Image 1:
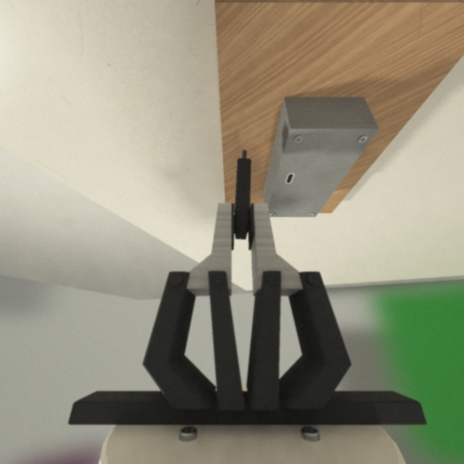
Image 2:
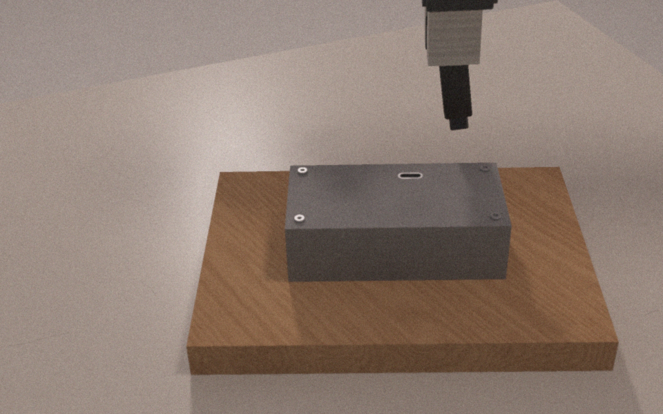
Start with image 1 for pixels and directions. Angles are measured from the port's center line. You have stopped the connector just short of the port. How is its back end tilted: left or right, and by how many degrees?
Left, 4.6°

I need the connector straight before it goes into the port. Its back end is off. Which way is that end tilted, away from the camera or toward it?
Away from the camera.

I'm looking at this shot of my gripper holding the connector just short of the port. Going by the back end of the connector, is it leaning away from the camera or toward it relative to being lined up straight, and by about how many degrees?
Away from the camera, 6.5°

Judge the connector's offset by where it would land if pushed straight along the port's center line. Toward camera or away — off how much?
30.1 mm toward the camera.

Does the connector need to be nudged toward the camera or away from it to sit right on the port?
Away from it

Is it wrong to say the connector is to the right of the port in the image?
Yes

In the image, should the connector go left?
No

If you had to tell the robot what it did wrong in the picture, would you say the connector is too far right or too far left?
I'd say it's too far left.
